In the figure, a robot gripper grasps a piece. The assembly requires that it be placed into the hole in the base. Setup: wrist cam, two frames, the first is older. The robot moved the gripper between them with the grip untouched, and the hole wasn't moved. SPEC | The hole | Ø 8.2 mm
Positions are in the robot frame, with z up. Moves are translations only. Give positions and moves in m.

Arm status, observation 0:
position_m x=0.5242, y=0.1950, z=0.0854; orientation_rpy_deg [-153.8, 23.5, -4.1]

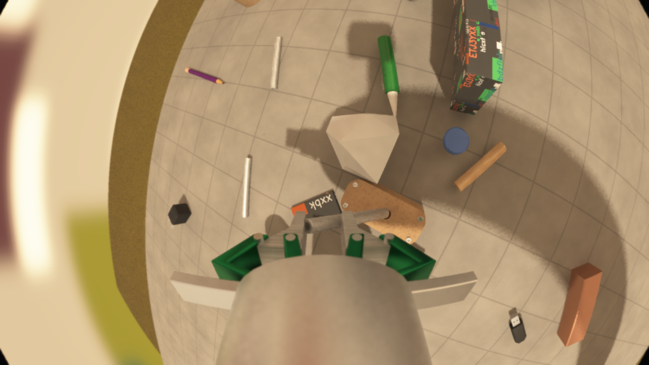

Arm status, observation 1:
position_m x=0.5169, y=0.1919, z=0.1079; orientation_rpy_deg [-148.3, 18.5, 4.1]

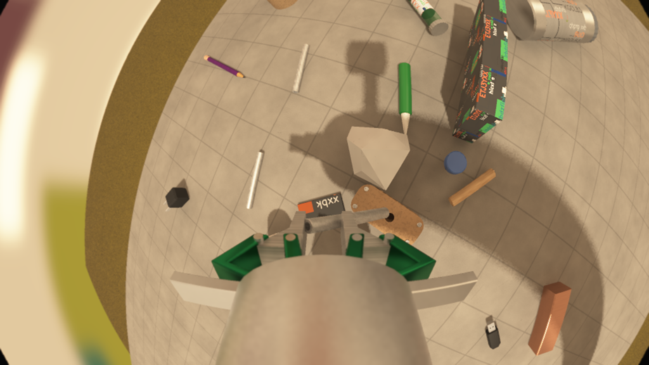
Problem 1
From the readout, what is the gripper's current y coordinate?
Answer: 0.1919 m
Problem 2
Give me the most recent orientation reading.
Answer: [-148.3, 18.5, 4.1]
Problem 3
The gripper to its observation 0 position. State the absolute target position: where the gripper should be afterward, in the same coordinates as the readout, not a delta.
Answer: x=0.5242, y=0.1950, z=0.0854
